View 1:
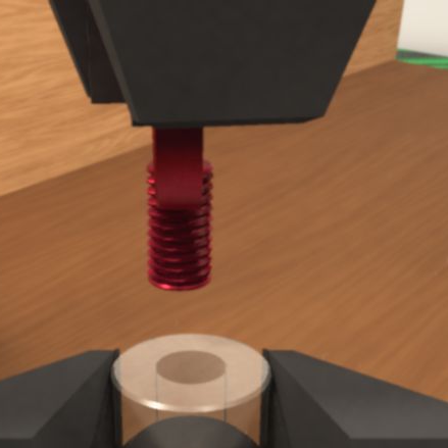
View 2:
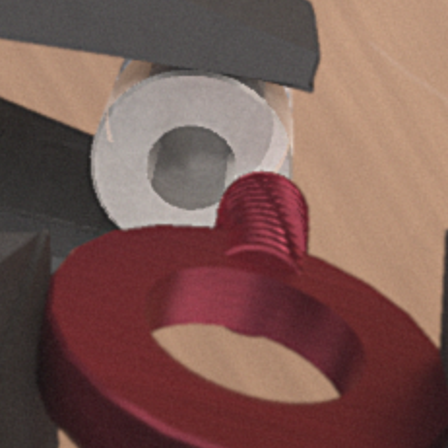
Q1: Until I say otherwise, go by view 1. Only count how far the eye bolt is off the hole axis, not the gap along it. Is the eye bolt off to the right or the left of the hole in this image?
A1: The left

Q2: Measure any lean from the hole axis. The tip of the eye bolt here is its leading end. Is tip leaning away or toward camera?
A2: away

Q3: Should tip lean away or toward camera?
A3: toward

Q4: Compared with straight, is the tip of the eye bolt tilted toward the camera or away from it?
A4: The tip is tilted 2° away from the camera.

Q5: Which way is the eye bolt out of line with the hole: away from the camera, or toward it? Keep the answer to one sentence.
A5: It is out of line away from the camera.

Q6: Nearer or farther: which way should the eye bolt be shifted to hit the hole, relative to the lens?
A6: Nearer
